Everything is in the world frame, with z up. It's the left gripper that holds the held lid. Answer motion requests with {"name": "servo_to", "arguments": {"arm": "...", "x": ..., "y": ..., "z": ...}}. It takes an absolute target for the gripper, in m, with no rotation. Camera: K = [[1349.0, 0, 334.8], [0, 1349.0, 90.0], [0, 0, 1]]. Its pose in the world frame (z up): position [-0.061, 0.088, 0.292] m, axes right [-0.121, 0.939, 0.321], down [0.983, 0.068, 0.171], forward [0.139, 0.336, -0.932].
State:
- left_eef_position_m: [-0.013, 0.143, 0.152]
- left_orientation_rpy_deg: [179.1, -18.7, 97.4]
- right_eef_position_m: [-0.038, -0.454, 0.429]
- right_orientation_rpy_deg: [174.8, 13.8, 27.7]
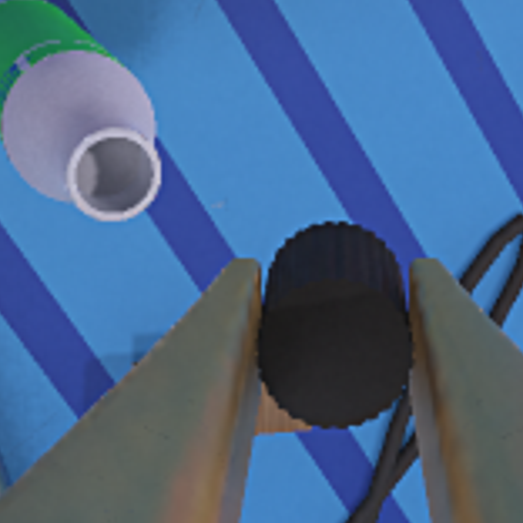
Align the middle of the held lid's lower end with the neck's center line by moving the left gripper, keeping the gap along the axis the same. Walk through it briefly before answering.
Now at [-0.013, 0.143, 0.152]
Move by [-0.008, -0.025, 0.000]
x: -0.013 - 0.008 = -0.021
y: 0.143 - 0.025 = 0.118
z: 0.152 + 0.000 = 0.152
=> {"name": "servo_to", "arguments": {"arm": "left", "x": -0.021, "y": 0.118, "z": 0.152}}
